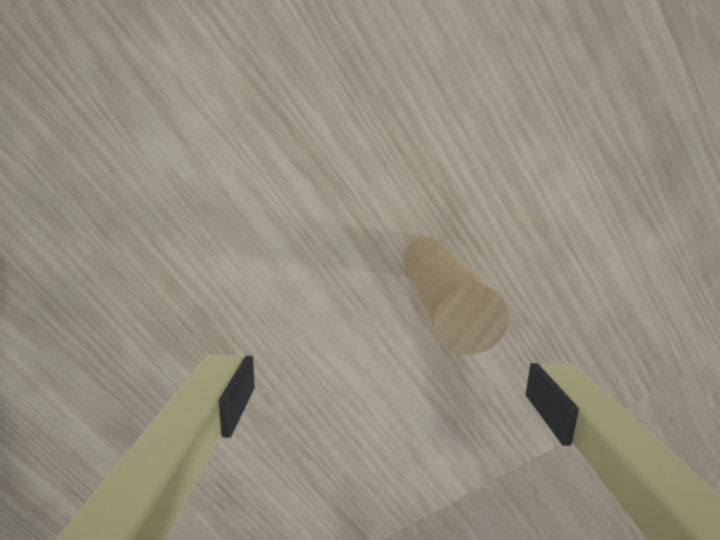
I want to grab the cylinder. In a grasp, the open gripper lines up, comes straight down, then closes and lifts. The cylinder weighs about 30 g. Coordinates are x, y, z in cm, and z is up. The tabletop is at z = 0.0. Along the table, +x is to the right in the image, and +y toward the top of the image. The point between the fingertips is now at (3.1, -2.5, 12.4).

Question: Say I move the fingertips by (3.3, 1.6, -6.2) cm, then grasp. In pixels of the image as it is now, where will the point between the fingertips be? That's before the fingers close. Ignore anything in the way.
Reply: (457, 262)

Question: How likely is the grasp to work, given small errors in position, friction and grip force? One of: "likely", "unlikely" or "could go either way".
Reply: unlikely
